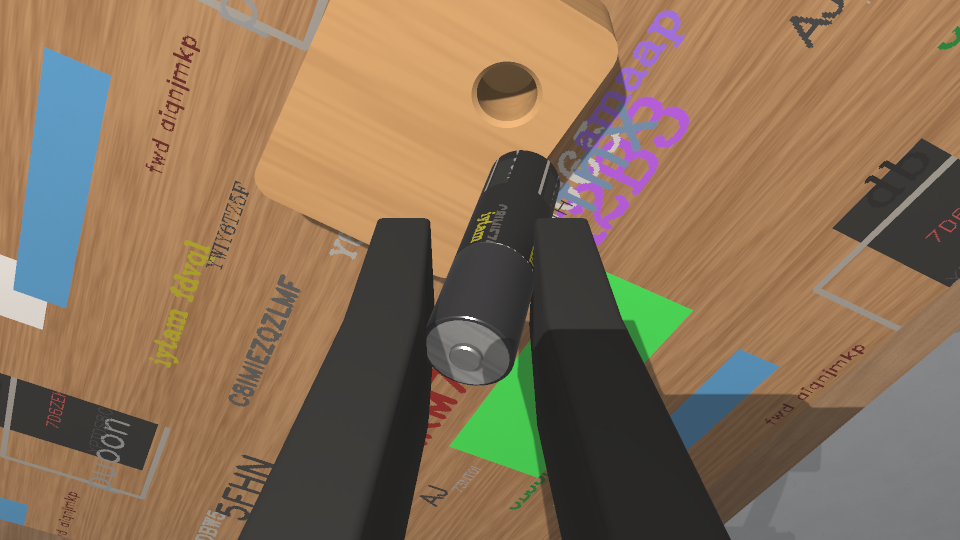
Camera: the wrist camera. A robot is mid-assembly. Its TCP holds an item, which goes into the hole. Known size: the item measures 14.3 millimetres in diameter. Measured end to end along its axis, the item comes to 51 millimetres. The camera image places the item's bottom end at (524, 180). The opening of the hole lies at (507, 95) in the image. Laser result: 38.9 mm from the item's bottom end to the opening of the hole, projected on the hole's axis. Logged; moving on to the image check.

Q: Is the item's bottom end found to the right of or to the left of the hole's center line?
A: right
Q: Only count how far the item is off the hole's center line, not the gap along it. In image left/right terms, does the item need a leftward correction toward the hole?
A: Yes
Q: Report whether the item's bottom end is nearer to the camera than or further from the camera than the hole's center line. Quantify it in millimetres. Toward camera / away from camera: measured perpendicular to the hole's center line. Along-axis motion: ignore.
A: 0 mm
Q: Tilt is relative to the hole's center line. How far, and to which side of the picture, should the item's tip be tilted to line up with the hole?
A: 10° to the left
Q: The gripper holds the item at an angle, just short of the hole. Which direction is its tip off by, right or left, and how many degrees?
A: Right, 10 degrees
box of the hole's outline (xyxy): [476, 66, 537, 123]
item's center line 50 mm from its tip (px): (466, 353)
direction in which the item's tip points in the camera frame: [0.22, -0.61, 0.76]
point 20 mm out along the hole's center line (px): (505, 134)
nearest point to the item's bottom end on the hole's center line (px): (503, 179)
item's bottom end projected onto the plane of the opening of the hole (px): (524, 97)
